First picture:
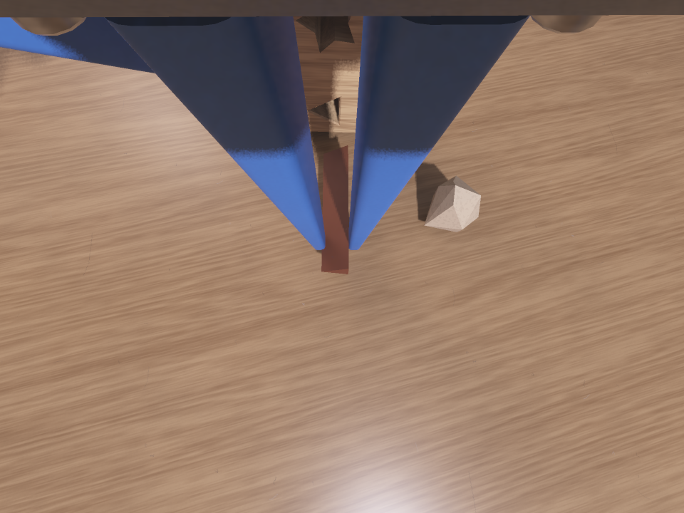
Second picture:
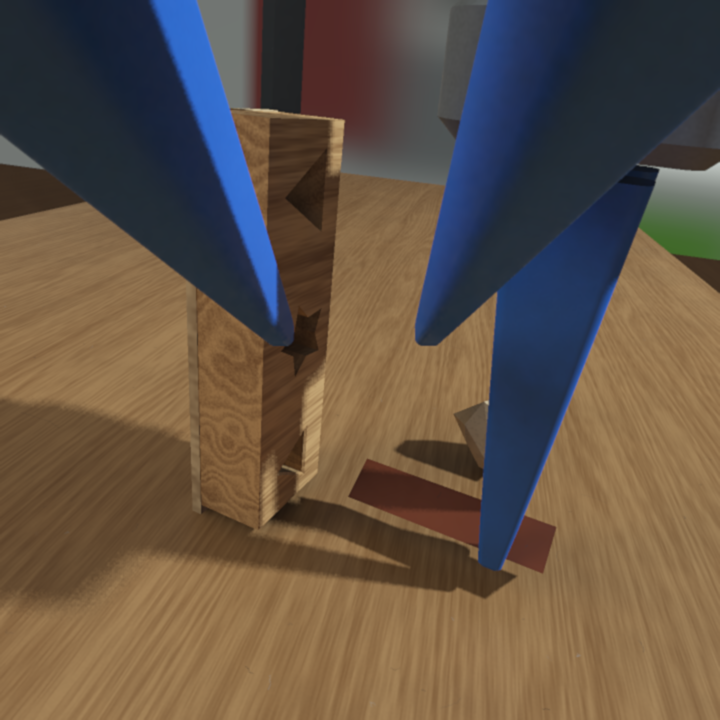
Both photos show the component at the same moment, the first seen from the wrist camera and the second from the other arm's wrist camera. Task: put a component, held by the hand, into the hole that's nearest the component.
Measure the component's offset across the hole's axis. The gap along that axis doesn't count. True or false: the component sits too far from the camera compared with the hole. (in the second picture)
True

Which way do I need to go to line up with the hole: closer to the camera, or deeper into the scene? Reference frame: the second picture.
Closer to the camera.
